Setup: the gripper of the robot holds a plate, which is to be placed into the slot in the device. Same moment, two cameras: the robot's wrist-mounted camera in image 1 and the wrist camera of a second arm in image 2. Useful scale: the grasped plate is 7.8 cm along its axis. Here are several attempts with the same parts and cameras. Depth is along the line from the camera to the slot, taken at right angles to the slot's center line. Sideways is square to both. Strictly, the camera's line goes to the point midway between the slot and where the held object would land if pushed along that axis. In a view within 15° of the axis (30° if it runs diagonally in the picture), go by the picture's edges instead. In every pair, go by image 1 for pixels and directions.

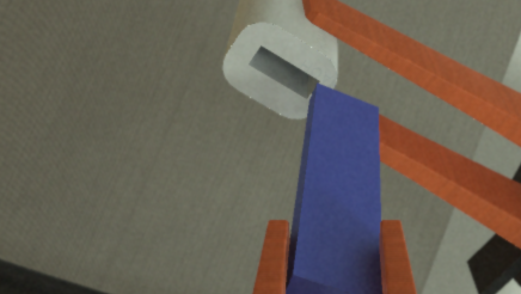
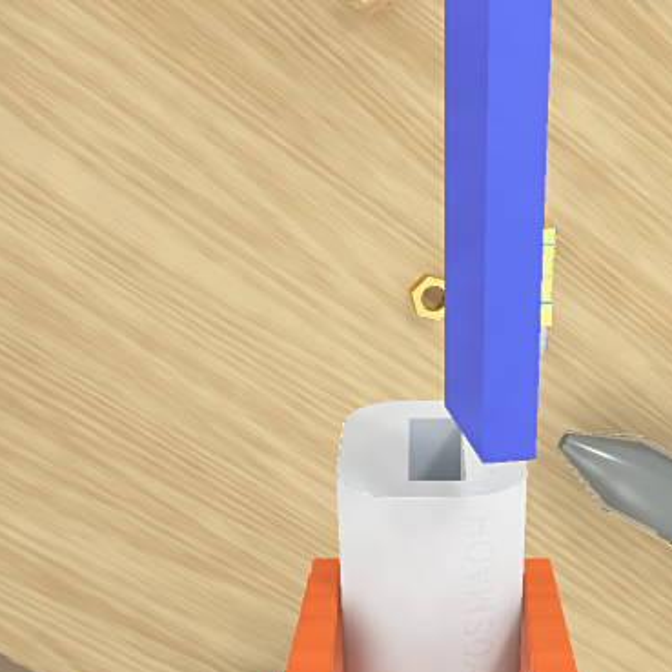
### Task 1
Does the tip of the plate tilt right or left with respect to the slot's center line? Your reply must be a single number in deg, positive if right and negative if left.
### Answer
2
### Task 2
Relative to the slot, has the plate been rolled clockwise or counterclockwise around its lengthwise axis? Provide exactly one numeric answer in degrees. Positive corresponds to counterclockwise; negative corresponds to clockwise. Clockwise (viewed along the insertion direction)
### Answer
11
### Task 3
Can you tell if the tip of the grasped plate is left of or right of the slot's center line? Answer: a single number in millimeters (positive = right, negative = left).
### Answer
16.4
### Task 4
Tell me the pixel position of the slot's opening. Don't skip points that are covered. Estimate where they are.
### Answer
[284, 72]

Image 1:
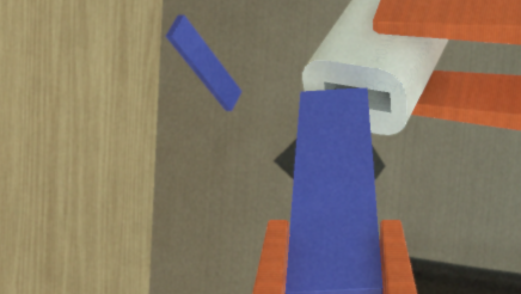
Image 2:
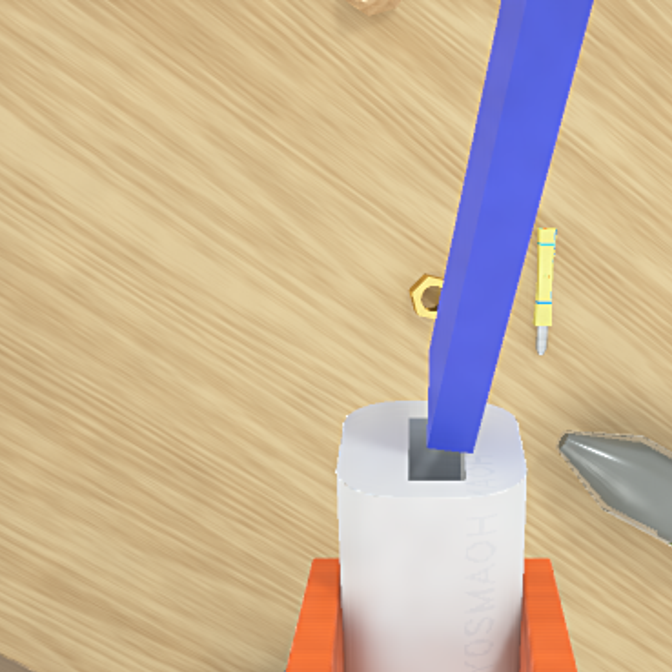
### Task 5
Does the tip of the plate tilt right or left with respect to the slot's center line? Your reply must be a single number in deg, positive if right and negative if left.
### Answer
-15
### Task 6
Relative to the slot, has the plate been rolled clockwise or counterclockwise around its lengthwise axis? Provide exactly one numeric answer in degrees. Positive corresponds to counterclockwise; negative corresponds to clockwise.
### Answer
0
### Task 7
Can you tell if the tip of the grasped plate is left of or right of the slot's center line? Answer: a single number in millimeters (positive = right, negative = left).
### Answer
-5.0
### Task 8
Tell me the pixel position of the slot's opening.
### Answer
[357, 97]

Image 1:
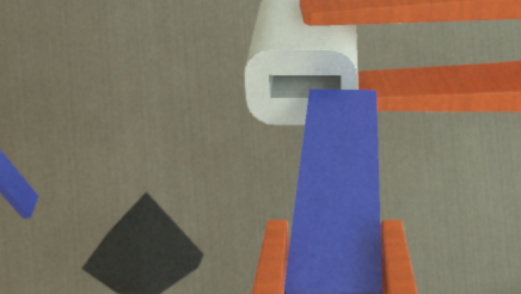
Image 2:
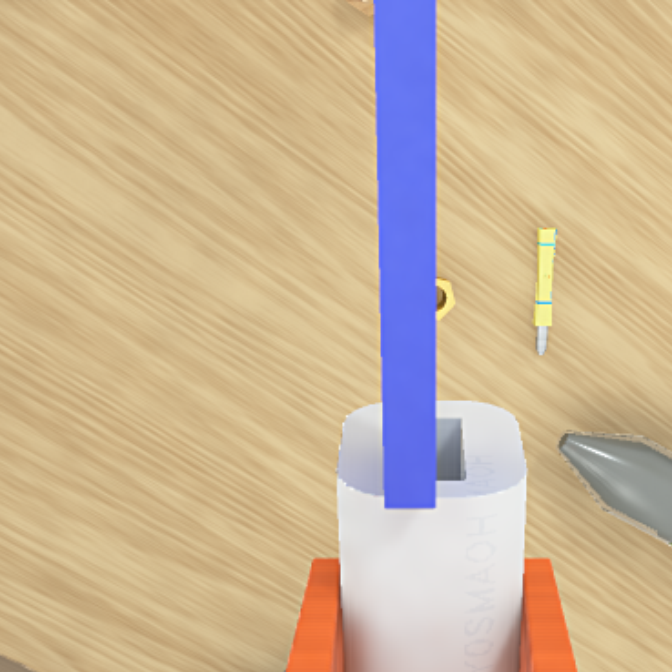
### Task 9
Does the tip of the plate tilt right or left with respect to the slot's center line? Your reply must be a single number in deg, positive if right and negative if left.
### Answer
1
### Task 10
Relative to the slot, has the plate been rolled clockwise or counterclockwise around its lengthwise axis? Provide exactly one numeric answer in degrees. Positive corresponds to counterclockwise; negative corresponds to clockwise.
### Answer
0
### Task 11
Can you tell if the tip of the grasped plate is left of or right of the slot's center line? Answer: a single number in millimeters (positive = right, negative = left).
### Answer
10.1
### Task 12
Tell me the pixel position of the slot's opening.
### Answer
[305, 86]

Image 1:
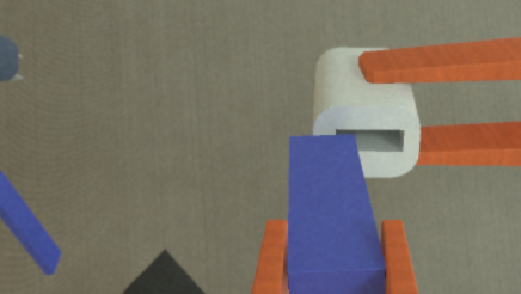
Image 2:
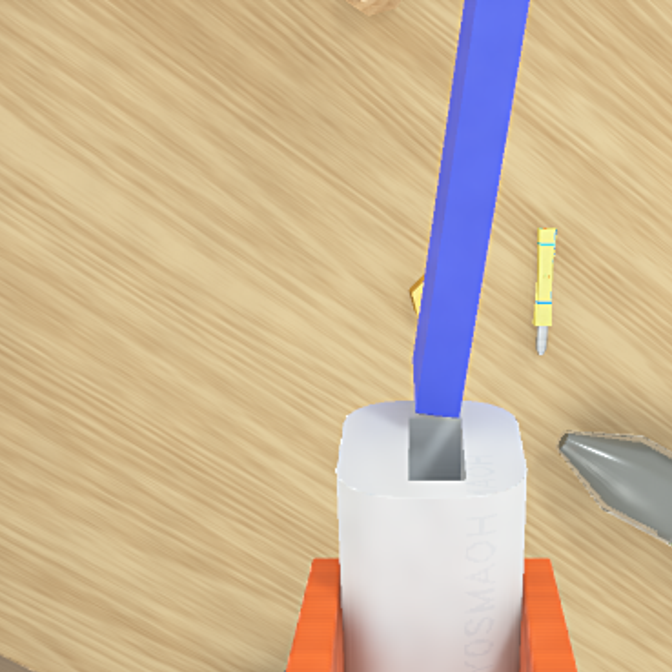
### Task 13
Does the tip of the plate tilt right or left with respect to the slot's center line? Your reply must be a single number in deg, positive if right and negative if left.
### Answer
-3
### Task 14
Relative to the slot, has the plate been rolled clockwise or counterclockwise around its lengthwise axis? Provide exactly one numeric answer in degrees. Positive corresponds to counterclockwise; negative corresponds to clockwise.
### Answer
2
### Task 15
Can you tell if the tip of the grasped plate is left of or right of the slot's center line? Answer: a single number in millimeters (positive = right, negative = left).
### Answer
-13.2
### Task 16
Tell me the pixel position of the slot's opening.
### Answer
[369, 140]

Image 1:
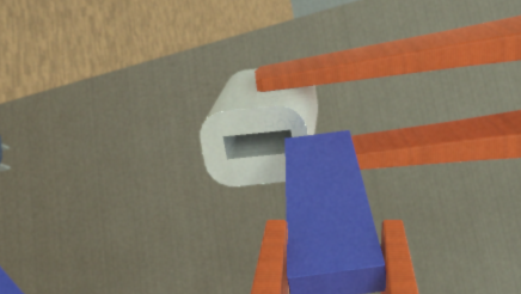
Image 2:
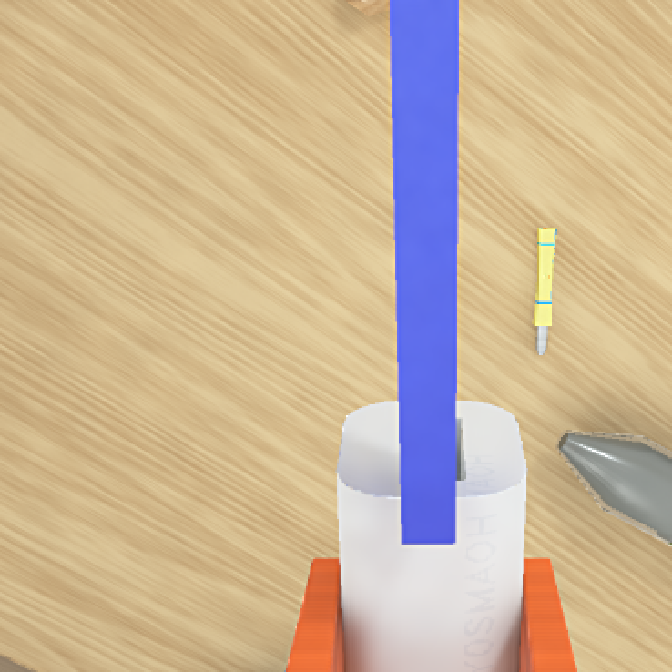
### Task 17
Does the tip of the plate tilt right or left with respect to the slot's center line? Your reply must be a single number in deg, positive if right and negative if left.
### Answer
-5
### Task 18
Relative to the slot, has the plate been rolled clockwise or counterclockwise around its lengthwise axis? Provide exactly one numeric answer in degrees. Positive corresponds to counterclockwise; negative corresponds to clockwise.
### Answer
0
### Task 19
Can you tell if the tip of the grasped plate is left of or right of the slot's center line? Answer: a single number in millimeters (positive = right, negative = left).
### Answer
15.9
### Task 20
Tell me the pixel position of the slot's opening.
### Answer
[258, 144]

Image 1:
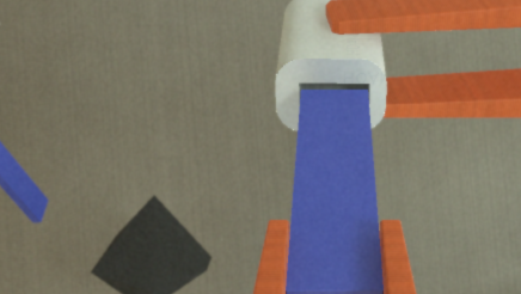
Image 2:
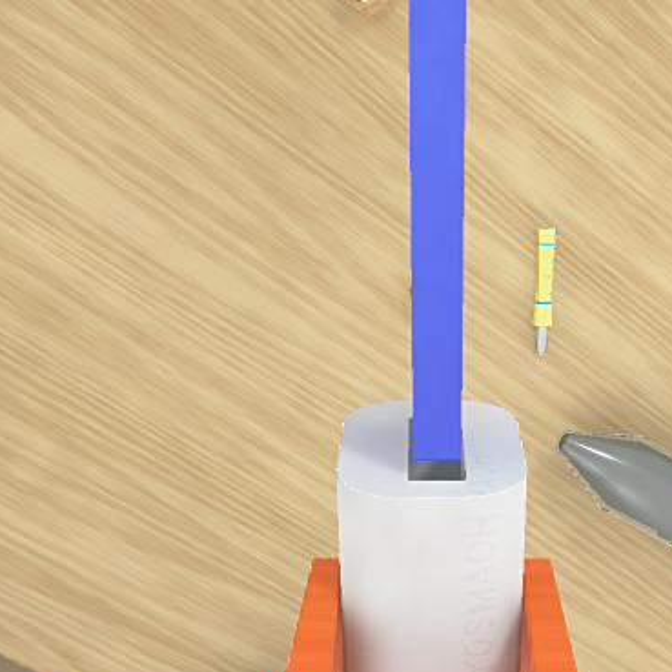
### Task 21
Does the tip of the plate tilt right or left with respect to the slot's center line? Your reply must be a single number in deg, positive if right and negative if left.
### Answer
0
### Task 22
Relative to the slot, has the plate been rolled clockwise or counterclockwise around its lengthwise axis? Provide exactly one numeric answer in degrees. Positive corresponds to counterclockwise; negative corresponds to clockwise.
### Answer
0
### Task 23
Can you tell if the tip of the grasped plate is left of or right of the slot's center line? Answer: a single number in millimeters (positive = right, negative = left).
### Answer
0.0
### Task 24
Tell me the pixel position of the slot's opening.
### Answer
[334, 94]
